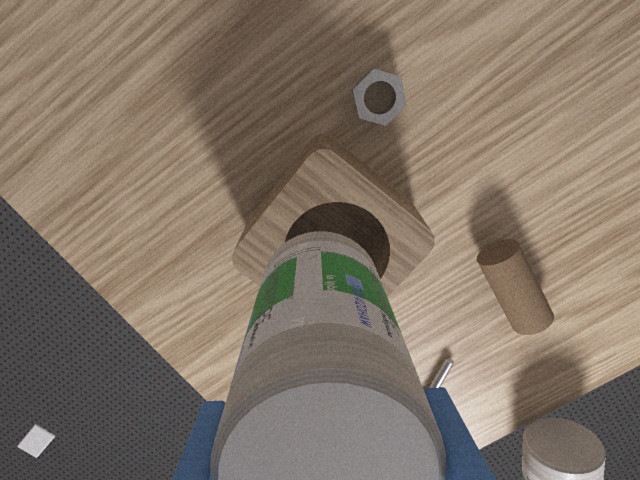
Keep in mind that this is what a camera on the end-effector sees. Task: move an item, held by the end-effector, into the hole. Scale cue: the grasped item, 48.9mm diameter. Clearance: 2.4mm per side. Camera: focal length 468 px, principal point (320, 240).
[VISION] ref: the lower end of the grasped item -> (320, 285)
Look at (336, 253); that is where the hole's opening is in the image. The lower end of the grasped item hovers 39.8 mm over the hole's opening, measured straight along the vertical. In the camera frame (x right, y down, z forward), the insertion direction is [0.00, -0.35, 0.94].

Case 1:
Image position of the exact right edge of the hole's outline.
(390, 251)

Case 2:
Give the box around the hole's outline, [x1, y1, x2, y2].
[283, 202, 389, 300]

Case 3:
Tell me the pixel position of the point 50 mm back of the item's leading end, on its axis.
(322, 343)

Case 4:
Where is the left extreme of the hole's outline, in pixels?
(283, 255)

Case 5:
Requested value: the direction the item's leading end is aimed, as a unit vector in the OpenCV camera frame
[-0.02, -0.27, 0.96]

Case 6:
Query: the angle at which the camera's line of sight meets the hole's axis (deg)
22 deg

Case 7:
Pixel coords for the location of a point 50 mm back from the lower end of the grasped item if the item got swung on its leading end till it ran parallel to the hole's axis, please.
(320, 354)

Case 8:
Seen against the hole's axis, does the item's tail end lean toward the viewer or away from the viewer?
toward

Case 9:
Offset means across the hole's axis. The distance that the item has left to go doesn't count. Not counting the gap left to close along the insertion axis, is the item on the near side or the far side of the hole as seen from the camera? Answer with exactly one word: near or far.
near

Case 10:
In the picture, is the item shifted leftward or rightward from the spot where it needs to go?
It's shifted leftward.

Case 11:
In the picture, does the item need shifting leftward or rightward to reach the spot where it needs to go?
It needs shifting rightward.

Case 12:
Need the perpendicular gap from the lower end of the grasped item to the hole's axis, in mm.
8.3 mm
